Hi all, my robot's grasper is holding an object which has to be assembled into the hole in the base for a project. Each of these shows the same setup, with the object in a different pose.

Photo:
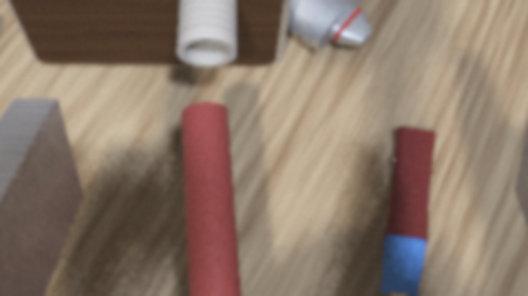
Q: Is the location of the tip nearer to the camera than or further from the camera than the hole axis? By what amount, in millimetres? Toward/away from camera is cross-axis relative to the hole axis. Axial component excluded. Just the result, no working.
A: Nearer, 2 mm
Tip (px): (204, 112)

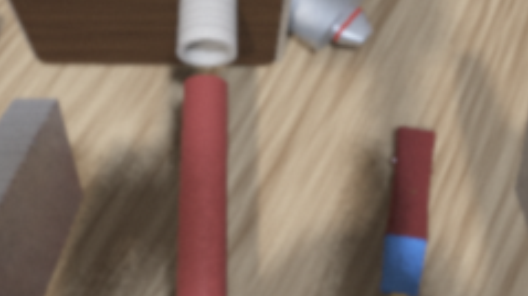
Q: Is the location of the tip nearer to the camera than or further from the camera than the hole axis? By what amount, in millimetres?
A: 0 mm
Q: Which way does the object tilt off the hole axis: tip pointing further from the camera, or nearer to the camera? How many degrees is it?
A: 0°
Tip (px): (206, 85)

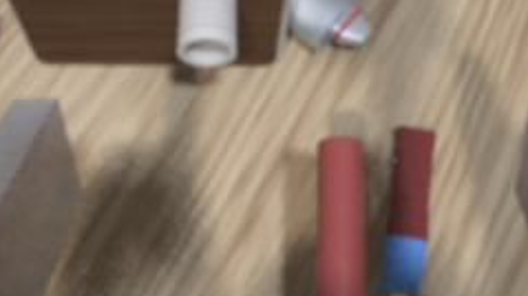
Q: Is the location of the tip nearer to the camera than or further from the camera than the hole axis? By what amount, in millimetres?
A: Further, 4 mm
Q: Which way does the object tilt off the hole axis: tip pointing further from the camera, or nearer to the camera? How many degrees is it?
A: 0°
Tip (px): (340, 144)
